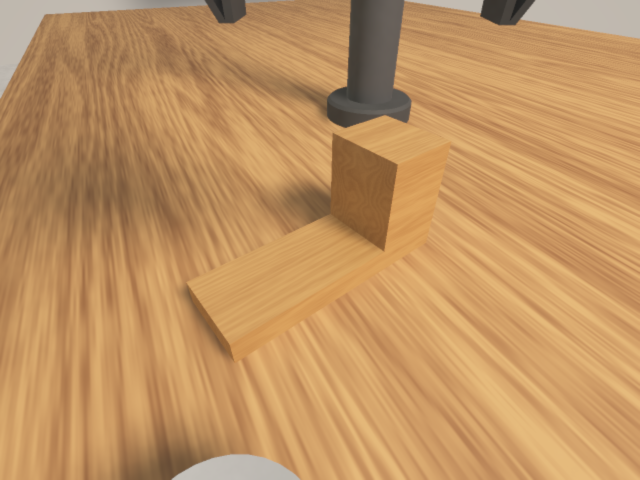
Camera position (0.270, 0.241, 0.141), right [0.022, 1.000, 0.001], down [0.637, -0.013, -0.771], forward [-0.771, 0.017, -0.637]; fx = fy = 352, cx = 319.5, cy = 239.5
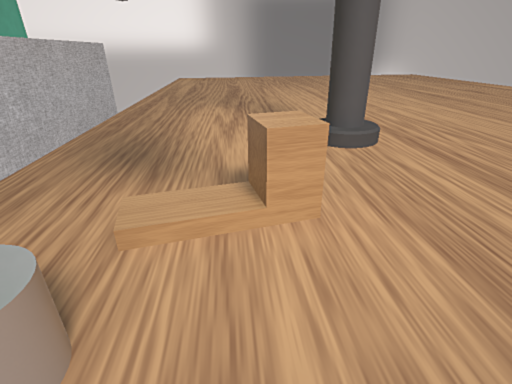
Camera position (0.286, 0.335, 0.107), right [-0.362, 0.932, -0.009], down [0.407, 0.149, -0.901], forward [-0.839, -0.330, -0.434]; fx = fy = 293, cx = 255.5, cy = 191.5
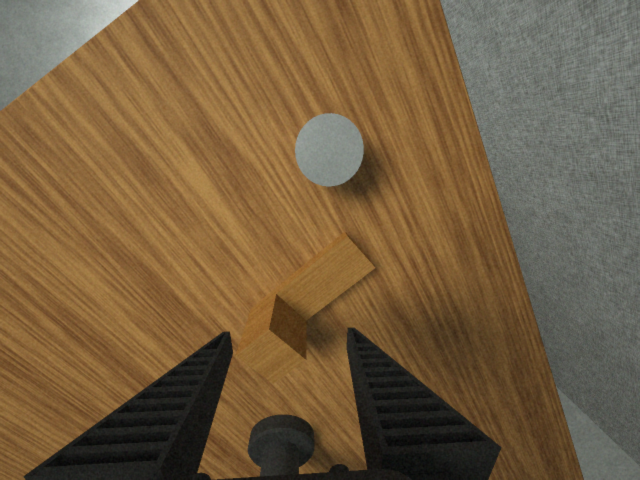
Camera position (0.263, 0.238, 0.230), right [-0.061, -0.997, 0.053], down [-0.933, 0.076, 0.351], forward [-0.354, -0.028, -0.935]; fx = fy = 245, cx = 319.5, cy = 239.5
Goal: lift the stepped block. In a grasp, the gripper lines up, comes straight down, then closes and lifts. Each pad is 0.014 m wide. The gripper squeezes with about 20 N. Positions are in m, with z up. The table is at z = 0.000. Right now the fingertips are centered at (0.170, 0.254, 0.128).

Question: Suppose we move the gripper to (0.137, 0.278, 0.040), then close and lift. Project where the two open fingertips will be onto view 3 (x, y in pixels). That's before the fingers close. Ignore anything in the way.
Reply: (238, 301) and (305, 299)

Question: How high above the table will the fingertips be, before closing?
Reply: 0.040 m

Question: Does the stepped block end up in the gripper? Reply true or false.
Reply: false
